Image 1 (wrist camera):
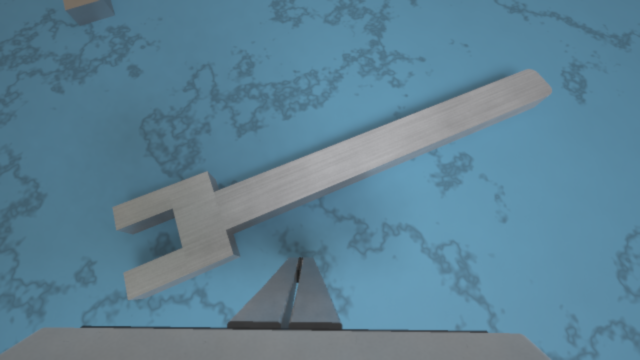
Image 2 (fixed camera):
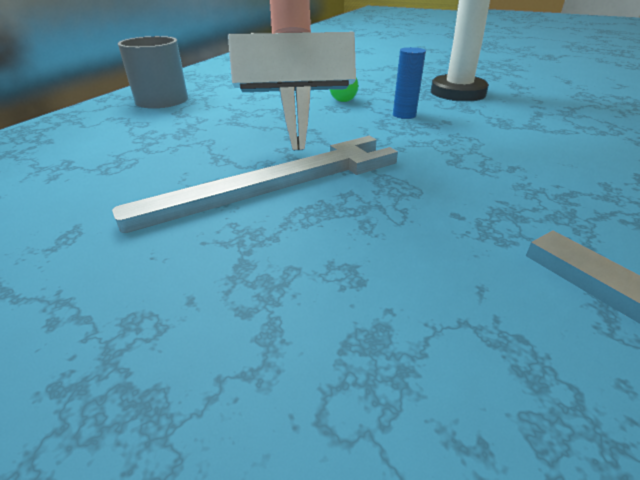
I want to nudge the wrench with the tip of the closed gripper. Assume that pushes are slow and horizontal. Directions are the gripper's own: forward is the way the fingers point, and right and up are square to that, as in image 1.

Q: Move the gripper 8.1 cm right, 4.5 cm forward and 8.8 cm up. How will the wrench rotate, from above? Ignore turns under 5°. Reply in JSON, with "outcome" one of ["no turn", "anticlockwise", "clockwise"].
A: {"outcome": "anticlockwise"}

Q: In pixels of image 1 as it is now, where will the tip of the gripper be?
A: [423, 114]

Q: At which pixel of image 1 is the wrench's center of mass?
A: [338, 166]

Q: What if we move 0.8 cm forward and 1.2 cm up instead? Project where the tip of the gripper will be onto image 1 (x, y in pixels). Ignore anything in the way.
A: [302, 237]

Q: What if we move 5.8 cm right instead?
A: [405, 264]
